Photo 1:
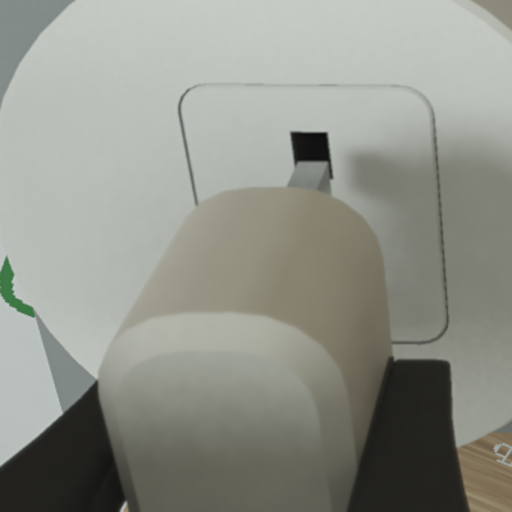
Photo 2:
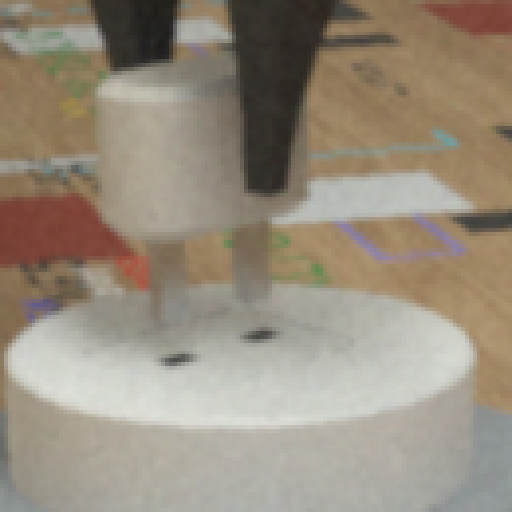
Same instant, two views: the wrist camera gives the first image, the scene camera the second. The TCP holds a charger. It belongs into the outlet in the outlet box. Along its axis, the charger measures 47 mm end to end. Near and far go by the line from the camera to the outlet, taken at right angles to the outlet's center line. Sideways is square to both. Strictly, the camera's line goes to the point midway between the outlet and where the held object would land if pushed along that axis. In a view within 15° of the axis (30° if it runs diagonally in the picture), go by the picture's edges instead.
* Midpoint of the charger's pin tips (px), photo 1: (324, 249)
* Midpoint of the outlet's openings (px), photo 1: (320, 222)
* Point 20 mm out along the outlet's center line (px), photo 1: (285, 303)
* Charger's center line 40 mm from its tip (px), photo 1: (253, 451)
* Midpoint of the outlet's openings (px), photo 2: (219, 347)
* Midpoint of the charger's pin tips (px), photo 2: (211, 310)
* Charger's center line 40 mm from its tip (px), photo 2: (203, 106)
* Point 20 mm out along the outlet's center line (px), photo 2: (218, 247)
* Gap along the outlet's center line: 7.0 mm
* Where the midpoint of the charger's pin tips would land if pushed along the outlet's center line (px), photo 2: (212, 345)
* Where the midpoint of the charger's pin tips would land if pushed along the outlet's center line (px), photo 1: (335, 223)
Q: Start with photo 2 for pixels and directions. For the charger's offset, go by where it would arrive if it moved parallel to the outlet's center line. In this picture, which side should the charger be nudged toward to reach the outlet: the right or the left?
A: It should be nudged toward the right.
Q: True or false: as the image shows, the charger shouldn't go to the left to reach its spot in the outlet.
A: True
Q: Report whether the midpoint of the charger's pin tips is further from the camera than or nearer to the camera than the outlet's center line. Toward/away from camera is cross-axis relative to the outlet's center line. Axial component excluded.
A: Further
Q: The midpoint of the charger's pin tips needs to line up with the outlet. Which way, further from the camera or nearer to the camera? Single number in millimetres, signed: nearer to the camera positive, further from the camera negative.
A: 1.7
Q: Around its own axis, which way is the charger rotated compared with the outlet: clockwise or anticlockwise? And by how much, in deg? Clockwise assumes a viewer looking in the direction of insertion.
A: 0°
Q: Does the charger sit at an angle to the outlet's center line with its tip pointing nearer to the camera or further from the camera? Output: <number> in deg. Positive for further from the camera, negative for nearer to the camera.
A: -1
